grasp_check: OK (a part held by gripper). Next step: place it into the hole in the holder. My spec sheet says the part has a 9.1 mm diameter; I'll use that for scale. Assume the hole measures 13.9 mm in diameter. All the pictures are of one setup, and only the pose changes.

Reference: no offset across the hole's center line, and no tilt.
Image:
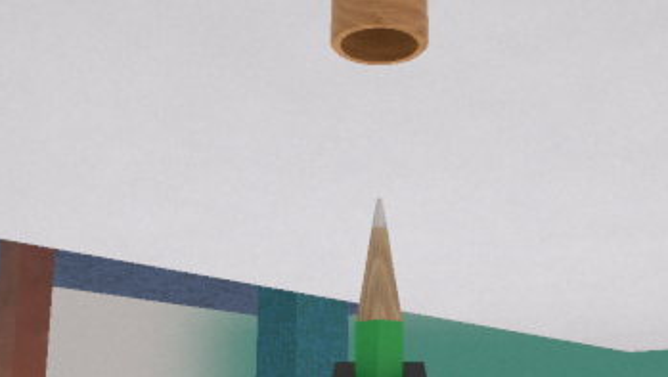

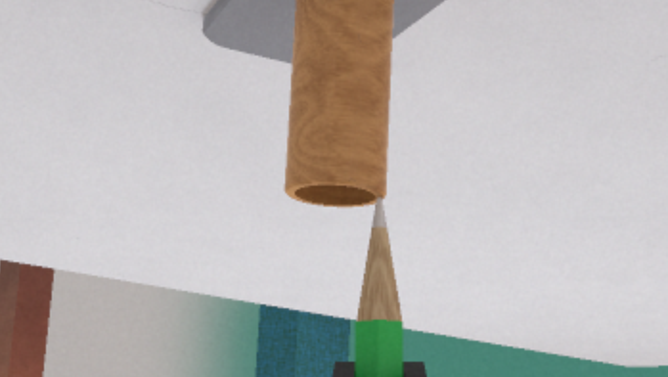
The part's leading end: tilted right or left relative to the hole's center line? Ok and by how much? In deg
Left, 2°
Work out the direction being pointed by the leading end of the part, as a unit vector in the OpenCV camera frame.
[0.00, -0.98, 0.20]

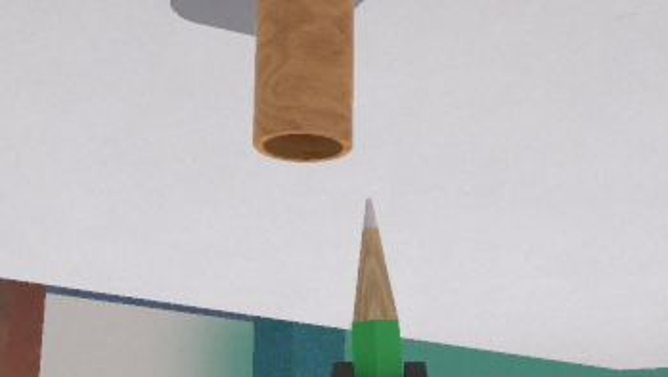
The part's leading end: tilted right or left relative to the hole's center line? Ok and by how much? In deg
Left, 3°
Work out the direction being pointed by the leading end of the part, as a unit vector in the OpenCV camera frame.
[-0.06, -0.98, 0.20]

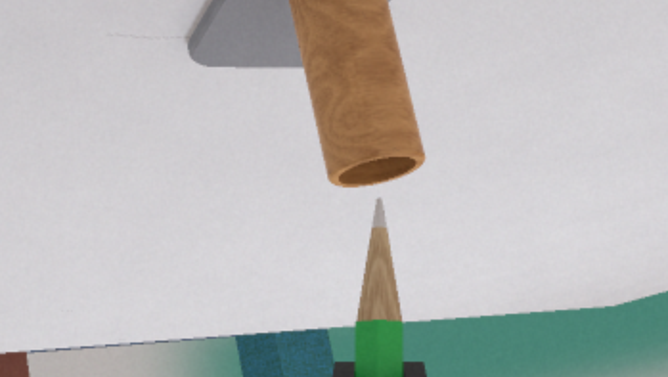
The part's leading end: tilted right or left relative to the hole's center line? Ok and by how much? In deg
Right, 12°
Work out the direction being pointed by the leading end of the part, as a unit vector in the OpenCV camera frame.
[0.00, -0.98, 0.20]
